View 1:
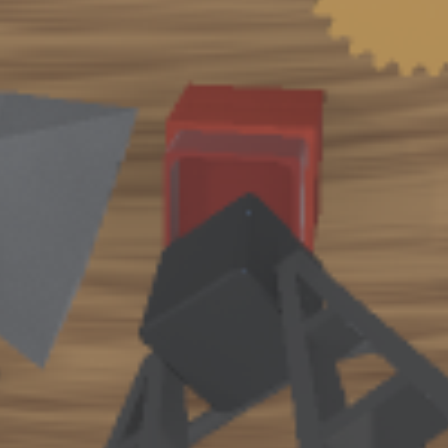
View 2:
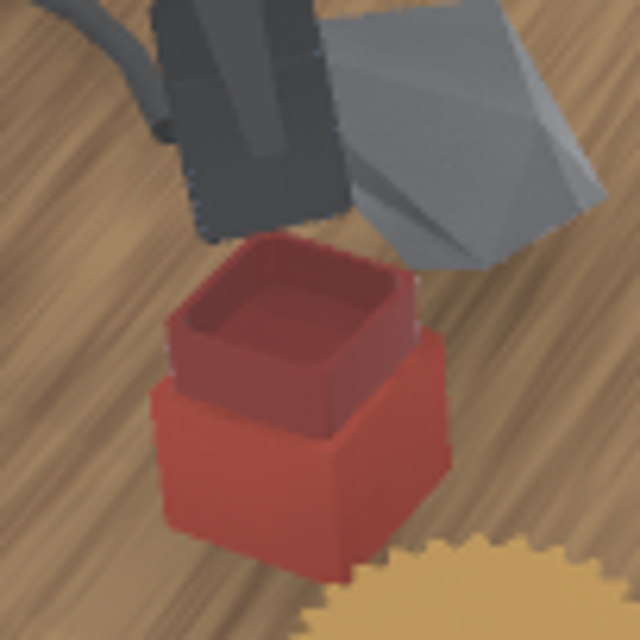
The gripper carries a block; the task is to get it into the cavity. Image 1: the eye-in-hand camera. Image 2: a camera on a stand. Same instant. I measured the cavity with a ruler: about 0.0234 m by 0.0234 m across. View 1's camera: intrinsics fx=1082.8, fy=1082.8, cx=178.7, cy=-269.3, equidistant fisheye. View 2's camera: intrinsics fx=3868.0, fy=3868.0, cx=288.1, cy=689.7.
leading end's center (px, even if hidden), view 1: [243, 261]
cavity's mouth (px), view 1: [231, 215]
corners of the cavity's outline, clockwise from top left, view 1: [170, 155], [294, 163], [290, 272], [170, 263]
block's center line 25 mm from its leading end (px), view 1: [231, 343]
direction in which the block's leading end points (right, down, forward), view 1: [0.12, -0.05, 0.99]
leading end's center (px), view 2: [268, 186]
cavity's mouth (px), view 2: [290, 300]
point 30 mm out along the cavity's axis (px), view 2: [272, 118]
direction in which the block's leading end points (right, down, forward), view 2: [0.17, 0.71, 0.69]
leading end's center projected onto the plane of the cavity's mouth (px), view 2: [282, 326]
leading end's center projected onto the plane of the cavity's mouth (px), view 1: [259, 207]

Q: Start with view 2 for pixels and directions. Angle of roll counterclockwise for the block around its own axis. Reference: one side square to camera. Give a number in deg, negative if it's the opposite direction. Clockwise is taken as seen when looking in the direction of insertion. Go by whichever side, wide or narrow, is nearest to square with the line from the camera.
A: 0

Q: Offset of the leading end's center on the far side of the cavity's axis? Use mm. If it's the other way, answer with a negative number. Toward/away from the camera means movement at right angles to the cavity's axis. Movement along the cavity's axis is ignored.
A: -5.6

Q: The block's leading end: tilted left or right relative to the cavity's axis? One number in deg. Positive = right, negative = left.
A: 5

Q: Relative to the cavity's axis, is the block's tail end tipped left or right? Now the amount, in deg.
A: left, 5°

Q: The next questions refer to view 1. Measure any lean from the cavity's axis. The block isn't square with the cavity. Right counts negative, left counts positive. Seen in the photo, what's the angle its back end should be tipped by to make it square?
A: 5°

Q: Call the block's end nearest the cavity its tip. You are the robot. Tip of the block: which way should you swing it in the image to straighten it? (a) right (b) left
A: a
